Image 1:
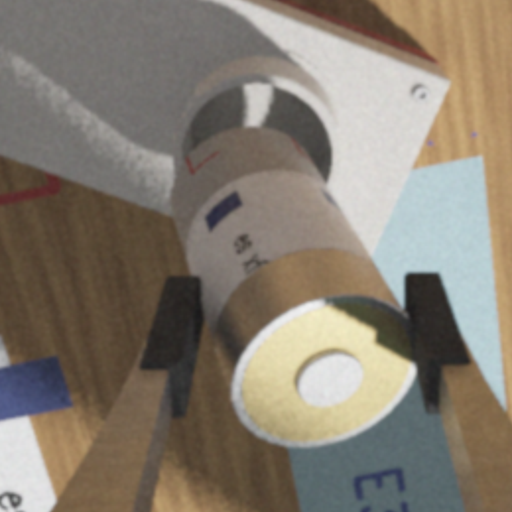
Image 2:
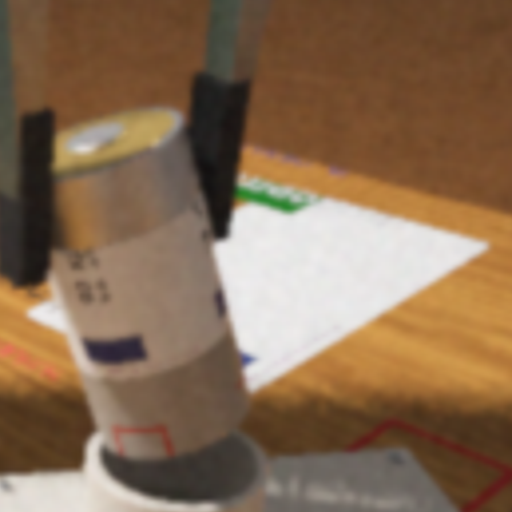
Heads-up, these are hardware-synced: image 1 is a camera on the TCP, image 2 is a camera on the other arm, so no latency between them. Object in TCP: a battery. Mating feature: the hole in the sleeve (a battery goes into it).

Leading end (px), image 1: (243, 192)
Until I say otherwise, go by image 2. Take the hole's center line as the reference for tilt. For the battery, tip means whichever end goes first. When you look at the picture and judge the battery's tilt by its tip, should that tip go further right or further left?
The tip should go further left.
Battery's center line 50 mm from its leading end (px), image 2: (112, 198)
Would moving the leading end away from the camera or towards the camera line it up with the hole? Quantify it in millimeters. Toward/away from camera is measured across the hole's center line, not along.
Towards, 6.2 mm
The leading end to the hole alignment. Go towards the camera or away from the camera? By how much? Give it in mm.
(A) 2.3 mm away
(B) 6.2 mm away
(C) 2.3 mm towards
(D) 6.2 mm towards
D
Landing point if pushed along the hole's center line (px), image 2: (172, 441)
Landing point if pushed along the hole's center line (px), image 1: (245, 182)
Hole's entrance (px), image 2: (178, 458)
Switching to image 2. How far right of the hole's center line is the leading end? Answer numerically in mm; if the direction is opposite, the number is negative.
-1.8
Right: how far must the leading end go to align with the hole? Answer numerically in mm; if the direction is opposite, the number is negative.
1.8
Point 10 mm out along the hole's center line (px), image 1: (255, 171)
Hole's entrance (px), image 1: (257, 158)
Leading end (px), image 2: (175, 415)
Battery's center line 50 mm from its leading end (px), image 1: (309, 334)
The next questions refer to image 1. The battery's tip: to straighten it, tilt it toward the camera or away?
Away, by 10.0°.
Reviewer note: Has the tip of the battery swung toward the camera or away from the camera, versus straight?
The tip has swung 10.0° toward the camera.
